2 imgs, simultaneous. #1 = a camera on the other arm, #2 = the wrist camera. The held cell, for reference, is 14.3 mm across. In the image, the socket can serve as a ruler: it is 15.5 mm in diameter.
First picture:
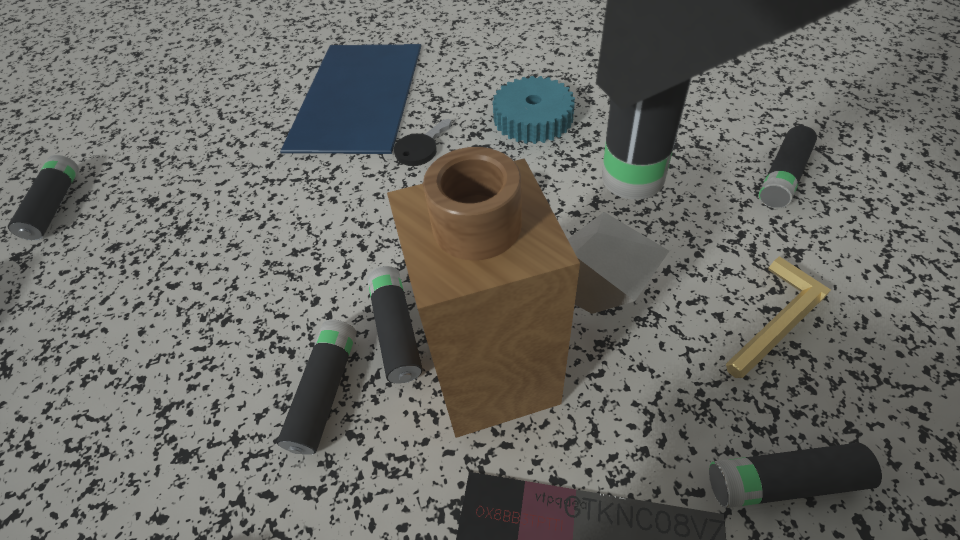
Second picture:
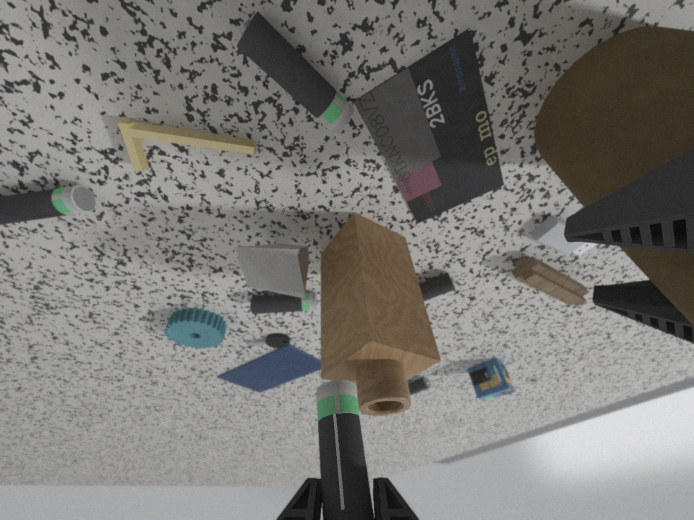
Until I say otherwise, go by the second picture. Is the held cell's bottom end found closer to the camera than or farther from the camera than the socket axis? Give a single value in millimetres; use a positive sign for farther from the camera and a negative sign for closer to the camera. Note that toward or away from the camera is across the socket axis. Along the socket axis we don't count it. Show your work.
The second picture: tip at (335, 387), socket at (384, 407)
The first picture: tip at (633, 177), socket at (471, 178)
Let g be the gap along the axis, d the offset away from the second picture's camera, and s the offset to the right in the second picture
s ≈ -18.8 mm
In the second picture it looks -8.2 mm out along the axis: 0.96 g + 0.29 d + 0.02 s = -8.2
In the first picture it looks 37.2 mm across the axis (right is positive): -0.75 d - 0.66 s = 37.2
Solving: g = 1.8 mm, d = -33.1 mm
Answer: -33.1

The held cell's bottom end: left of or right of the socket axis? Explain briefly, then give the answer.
Tip at (335, 387), socket at (384, 407)
Gap along the axis ≈ 1.9 mm
Pushed straight in, it lands at (335, 382)
Its miss has a component of 46.3 px left
Scale that way ≈ 2.46 px/mm
Offset = 46.3 / 2.46 = 18.8 mm
Answer: left

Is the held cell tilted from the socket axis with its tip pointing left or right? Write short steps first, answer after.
Tip at (335, 387)
30 mm back along its center line: (345, 489)
If it were straight, that would be at (339, 490)
The difference has a component of 6.3 px right
At about 3.4 px/mm, that's 6.3 / 3.4 = 1.9 mm
Its rear end leans asin(1.9 / 30) = 4° that way, so its tip points left
Answer: left
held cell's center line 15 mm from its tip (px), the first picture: (642, 127)
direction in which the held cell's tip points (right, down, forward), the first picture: [0.09, 0.57, 0.82]
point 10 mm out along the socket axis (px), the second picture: (388, 432)
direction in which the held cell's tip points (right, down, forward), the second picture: [-0.12, -0.71, 0.69]
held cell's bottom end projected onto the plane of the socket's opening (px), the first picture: (631, 183)

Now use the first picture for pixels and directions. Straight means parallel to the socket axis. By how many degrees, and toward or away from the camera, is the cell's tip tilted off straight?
3 degrees, away from the camera.

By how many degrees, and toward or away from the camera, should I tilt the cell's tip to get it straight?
3 degrees, toward the camera.

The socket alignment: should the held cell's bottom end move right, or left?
left

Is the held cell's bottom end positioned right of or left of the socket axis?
right
